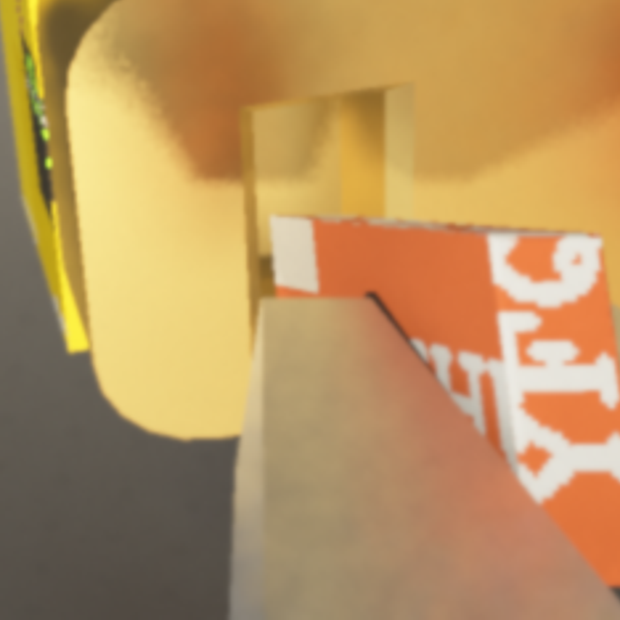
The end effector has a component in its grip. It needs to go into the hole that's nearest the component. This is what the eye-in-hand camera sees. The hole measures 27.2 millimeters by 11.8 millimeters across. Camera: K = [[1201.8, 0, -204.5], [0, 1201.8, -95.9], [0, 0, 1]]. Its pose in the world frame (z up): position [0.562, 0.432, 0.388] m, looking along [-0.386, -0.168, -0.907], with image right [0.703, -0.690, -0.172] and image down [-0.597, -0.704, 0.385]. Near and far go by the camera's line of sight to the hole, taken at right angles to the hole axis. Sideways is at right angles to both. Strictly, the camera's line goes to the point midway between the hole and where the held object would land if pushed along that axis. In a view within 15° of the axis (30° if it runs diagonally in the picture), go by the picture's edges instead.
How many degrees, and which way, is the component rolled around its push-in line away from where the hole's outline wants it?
10° clockwise.
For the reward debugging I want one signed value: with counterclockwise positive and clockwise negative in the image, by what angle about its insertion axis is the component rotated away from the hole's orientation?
-10°
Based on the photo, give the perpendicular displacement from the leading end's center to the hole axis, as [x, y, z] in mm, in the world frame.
[5.7, -1.1, -1.0]
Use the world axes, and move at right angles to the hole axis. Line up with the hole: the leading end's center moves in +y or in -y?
-y
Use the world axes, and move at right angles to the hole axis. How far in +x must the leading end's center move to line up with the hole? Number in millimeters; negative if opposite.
5.7
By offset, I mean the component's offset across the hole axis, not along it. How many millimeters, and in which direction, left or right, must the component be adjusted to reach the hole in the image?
5.9 mm, right
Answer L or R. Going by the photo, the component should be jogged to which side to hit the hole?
R
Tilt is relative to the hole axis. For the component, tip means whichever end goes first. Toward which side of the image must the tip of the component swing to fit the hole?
Right
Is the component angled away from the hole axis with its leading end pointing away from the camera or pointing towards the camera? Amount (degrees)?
28° away
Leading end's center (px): [321, 350]
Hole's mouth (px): [329, 237]
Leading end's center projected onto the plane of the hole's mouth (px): [271, 266]
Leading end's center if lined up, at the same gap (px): [385, 319]
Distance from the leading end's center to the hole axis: 5.9 mm
